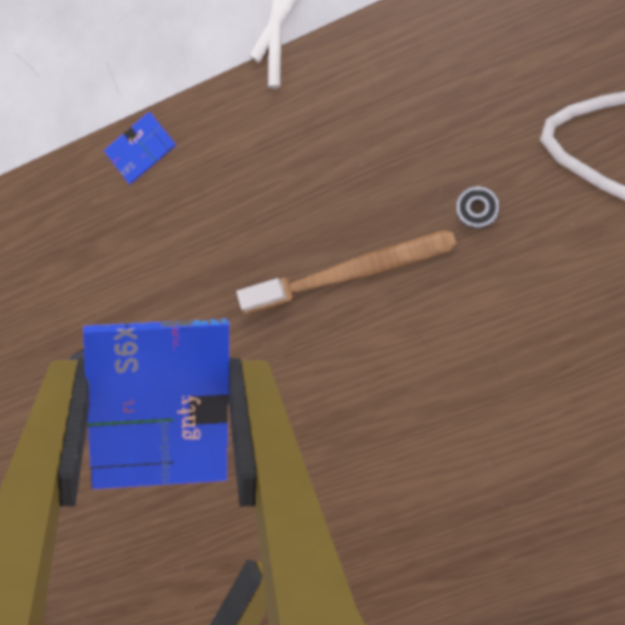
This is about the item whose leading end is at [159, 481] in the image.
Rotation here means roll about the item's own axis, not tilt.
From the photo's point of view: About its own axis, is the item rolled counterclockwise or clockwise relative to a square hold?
Counterclockwise
